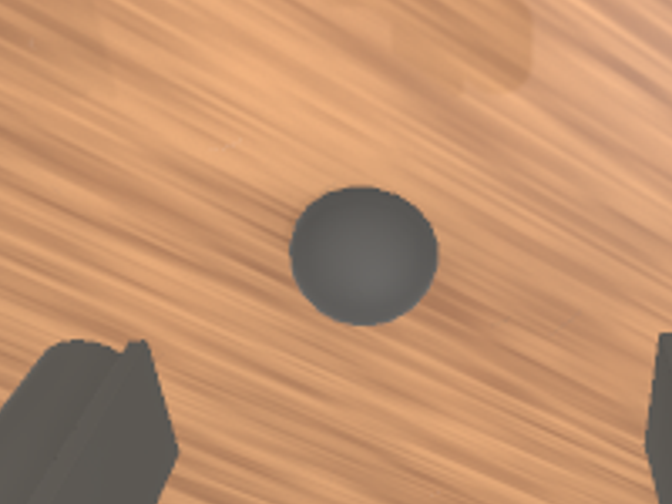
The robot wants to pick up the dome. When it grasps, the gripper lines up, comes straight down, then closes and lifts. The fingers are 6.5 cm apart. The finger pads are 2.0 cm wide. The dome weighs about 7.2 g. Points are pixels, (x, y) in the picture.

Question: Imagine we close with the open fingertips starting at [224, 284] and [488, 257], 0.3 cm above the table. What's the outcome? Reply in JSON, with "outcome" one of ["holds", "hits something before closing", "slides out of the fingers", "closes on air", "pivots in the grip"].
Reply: {"outcome": "holds"}
